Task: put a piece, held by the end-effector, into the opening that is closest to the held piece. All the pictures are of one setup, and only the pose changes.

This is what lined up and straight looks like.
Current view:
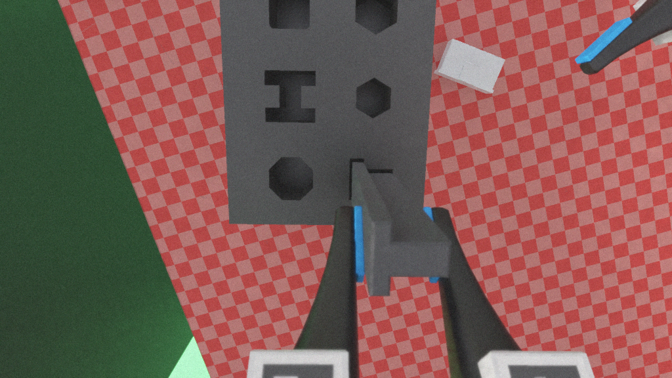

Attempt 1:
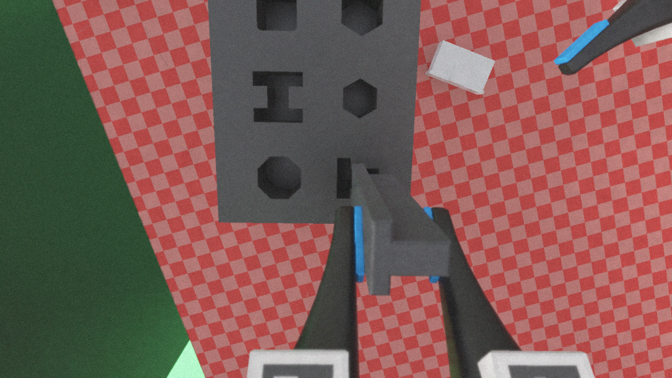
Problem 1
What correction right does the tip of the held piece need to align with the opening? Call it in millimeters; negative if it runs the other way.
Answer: -5.1

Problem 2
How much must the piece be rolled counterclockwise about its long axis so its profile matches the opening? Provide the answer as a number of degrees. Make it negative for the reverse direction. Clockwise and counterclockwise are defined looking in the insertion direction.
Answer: 0

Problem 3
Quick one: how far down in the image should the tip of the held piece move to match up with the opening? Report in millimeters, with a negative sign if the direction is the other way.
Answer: -0.3

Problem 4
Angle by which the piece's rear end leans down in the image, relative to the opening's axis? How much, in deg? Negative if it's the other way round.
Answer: 0

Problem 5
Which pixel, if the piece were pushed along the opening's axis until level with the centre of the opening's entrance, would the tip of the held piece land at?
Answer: (370, 179)

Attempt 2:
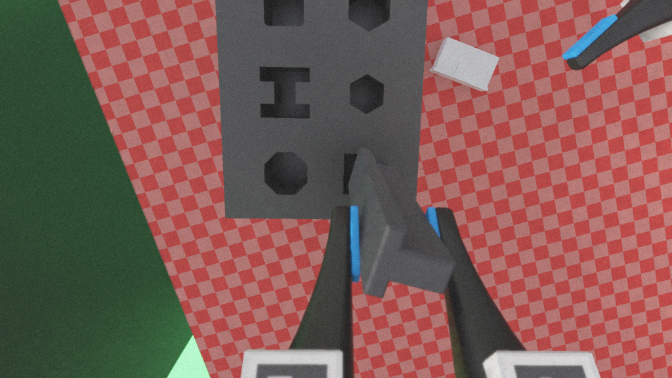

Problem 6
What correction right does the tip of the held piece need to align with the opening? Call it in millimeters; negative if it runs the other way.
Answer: -2.8

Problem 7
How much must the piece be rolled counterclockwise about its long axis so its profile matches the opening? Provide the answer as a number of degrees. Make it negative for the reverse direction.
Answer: 15

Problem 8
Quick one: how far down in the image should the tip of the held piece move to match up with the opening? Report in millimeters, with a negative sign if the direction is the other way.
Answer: 2.9

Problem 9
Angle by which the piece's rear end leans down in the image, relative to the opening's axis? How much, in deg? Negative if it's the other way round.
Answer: 5

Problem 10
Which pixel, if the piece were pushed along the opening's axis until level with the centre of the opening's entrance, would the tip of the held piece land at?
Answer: (371, 167)

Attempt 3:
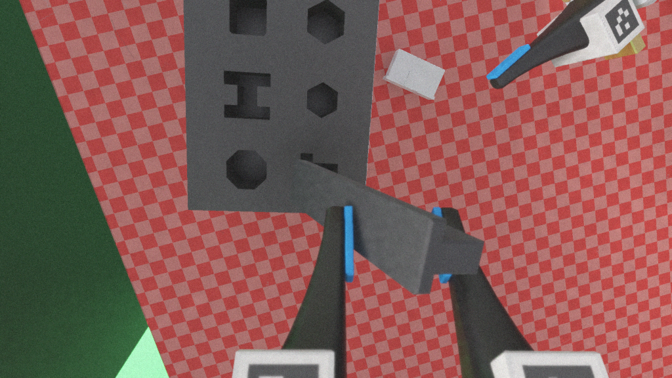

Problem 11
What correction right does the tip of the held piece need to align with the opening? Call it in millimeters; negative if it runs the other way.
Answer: 4.7

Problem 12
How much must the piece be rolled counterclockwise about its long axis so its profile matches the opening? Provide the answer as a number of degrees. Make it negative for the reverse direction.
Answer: 7

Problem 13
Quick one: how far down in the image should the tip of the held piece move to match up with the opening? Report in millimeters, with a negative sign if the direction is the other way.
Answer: 1.8

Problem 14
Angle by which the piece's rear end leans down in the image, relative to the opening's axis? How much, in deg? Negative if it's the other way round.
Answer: 1

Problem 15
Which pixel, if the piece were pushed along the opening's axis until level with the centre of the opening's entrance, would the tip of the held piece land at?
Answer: (308, 169)

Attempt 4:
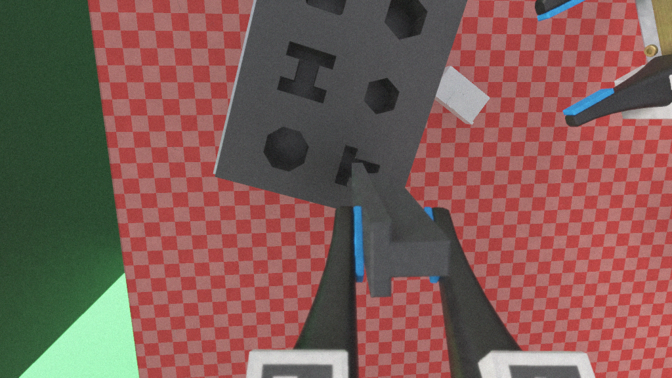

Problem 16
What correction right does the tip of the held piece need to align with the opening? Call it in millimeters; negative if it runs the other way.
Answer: -2.9

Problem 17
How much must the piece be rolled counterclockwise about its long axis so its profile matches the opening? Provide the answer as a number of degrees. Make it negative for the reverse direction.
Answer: -18

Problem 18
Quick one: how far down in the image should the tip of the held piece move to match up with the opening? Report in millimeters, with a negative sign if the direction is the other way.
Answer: -2.0

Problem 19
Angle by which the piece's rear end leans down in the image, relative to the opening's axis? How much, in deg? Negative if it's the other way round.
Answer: -1

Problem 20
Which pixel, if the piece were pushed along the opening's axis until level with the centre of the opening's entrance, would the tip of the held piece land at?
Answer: (365, 174)

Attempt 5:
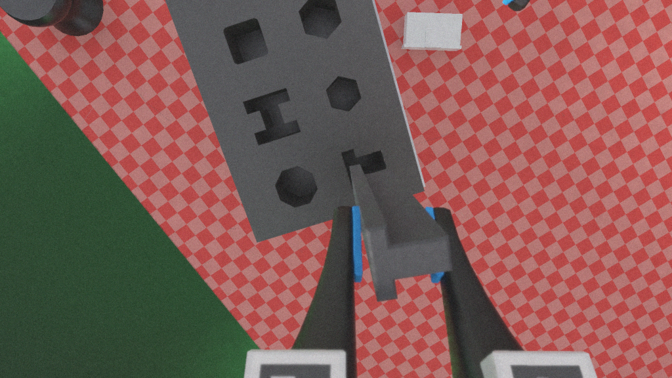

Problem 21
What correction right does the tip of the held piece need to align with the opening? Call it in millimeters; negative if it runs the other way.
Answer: -1.1

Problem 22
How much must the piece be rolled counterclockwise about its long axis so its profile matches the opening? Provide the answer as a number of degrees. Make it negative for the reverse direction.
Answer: 8

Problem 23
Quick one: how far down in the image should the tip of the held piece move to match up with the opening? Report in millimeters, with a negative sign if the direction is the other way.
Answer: -3.5

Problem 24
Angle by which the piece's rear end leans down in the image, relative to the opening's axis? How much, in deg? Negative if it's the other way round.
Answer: 0

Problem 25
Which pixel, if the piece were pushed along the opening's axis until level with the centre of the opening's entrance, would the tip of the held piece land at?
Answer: (367, 173)
